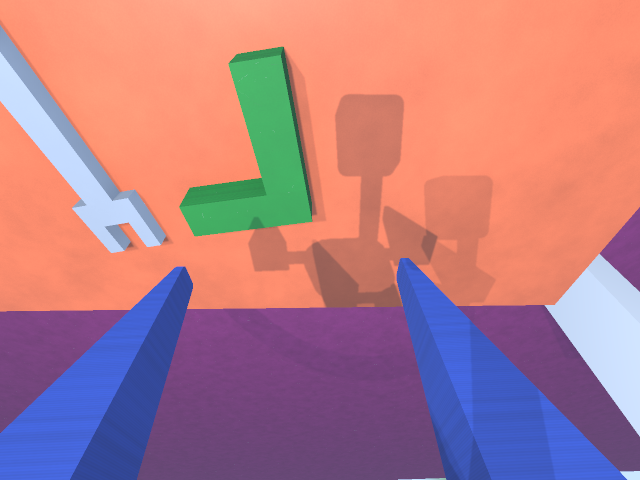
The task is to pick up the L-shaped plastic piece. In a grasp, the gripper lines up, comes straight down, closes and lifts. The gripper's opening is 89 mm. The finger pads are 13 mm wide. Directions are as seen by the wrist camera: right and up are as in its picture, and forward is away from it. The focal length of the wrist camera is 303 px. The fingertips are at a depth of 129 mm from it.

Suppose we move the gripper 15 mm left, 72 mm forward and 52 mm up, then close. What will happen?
The fingers miss it, and close on air.

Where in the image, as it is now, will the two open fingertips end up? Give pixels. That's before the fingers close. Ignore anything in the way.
[213, 183] and [347, 178]
